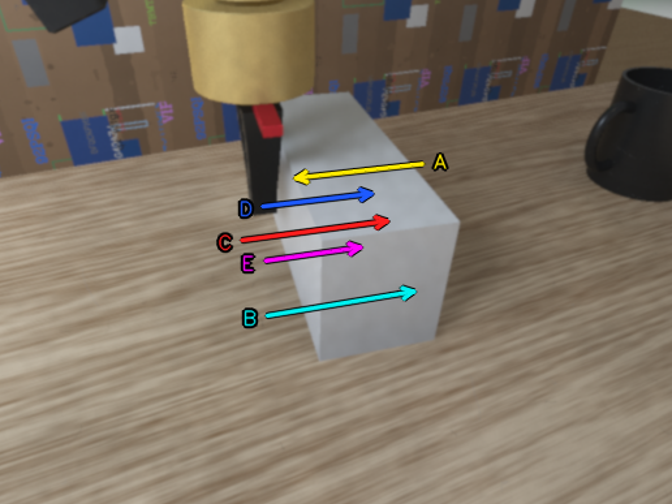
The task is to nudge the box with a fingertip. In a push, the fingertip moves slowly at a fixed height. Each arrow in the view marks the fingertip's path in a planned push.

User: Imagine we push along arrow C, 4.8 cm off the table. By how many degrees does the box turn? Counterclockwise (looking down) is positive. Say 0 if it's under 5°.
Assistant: 29
